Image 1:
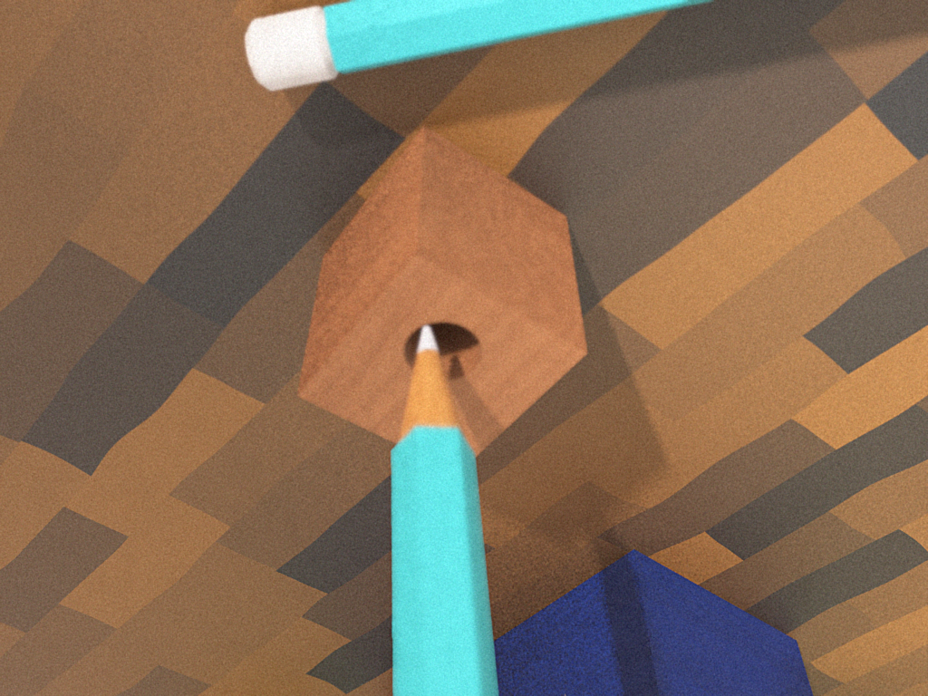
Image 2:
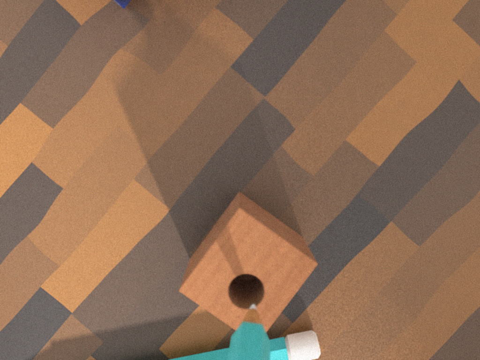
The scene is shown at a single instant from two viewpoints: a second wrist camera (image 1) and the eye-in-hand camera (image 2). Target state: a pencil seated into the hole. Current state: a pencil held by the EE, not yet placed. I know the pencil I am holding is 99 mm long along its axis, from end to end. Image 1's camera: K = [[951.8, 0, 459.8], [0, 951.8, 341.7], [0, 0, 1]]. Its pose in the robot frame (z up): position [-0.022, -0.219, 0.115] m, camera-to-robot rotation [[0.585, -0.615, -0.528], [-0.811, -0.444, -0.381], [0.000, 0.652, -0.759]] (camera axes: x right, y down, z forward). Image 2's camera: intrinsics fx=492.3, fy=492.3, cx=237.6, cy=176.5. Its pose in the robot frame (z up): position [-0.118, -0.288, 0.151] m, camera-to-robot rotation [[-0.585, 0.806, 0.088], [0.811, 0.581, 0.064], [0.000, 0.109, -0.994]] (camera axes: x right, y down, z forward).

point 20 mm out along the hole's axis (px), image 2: x=247, y=323
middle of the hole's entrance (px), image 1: x=442, y=352
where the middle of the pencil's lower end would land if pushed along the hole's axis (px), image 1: x=426, y=328
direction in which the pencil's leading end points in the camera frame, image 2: [0.06, -0.11, 0.99]
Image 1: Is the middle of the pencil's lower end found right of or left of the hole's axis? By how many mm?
left, 2 mm
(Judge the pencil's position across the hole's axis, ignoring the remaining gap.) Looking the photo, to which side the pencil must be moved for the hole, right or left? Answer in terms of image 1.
Right
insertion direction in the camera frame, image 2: [0.00, -0.11, 0.99]
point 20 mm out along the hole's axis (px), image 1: x=440, y=479
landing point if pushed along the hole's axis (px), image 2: x=253, y=305
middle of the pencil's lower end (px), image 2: x=253, y=305
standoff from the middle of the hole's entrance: 0 mm
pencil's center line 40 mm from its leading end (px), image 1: x=442, y=630
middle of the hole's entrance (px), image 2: x=246, y=291
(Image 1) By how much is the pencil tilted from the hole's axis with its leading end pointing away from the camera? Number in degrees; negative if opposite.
+0.2
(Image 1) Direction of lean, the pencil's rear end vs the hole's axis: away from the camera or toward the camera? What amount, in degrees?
toward, 0.2 degrees
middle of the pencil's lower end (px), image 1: x=426, y=329
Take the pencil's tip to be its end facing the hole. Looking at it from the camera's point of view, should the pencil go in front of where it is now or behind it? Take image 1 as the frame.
behind
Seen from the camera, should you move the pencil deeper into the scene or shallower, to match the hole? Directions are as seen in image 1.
Deeper
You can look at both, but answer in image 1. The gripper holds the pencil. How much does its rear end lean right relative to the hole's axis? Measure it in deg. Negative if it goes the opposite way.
+3.5
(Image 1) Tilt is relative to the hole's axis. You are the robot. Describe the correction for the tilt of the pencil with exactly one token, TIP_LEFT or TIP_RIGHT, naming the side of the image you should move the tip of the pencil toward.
TIP_RIGHT
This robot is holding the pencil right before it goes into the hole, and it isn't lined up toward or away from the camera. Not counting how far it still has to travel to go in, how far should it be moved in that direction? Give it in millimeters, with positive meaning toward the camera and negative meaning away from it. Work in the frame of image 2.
+4 mm
